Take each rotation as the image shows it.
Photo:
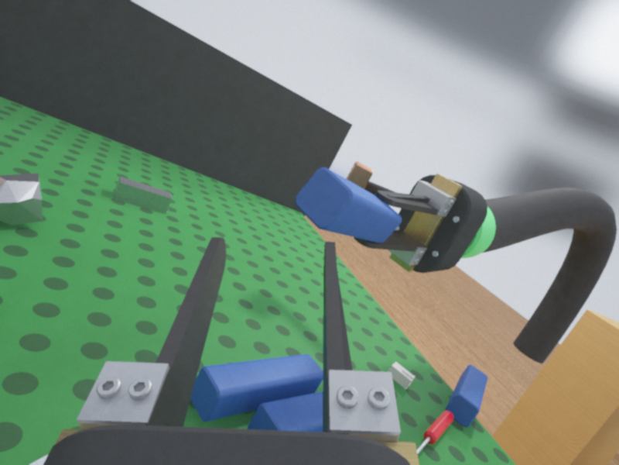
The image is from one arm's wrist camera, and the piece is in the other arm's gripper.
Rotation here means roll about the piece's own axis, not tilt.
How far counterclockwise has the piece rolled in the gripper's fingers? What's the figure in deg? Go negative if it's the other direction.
-10
